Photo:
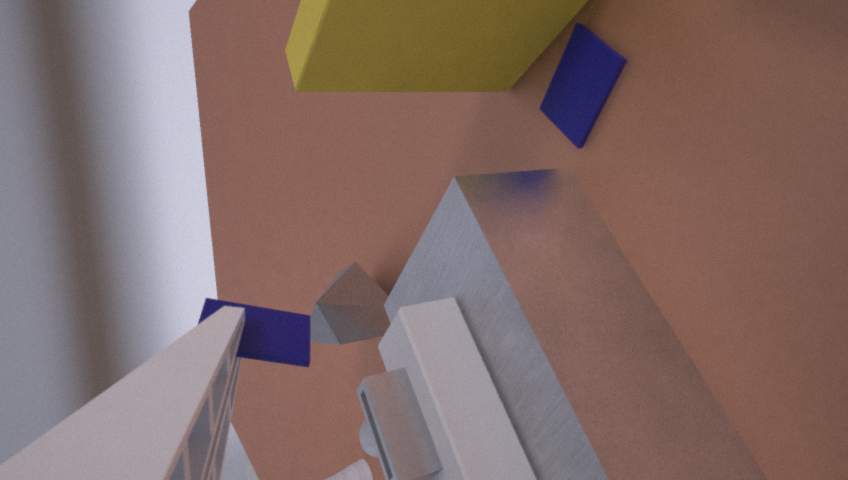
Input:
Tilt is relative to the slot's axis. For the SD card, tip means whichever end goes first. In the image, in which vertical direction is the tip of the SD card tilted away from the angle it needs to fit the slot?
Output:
Down

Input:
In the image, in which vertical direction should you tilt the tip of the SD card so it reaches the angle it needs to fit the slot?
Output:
Up

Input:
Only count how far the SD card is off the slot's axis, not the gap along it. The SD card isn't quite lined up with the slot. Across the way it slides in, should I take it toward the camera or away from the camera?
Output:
toward

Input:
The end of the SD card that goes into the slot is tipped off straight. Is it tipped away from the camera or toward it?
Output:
toward

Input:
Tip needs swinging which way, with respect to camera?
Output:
Away from the camera.

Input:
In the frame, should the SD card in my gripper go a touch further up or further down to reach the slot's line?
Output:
down

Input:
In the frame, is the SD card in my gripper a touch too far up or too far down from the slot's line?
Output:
up
